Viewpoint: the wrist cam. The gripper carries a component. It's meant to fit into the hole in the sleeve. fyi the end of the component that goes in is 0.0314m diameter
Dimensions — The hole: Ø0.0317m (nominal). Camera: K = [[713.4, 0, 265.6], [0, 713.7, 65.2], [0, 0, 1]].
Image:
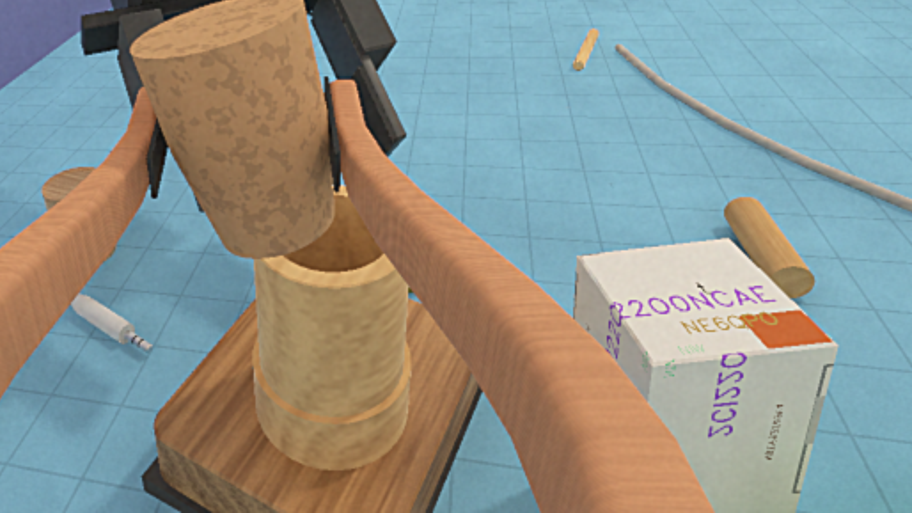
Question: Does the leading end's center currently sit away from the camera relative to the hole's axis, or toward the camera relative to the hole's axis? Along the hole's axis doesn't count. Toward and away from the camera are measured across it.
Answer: toward

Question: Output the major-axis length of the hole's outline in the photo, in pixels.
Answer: 121

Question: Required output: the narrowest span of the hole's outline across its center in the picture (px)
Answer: 77

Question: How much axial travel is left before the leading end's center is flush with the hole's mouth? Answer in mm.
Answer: 29 mm

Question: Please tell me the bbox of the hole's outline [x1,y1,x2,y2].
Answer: [271, 194, 391, 272]

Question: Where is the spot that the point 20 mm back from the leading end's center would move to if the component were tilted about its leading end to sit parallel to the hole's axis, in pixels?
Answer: (274, 138)

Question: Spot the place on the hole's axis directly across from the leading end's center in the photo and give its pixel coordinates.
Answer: (330, 136)

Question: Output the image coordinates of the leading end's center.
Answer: (277, 222)

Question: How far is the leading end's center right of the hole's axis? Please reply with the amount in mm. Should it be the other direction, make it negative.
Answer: -12

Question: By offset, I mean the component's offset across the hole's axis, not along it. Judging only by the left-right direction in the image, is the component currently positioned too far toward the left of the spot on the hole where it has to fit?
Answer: Yes

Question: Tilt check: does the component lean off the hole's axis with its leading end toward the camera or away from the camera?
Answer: toward

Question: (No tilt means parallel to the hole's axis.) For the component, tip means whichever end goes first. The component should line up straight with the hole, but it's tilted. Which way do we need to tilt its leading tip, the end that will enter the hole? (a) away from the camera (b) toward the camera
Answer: a

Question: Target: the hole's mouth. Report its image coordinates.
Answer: (330, 230)

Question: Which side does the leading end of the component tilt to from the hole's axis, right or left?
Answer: right

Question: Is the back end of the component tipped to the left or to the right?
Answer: left

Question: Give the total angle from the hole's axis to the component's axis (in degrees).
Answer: 15
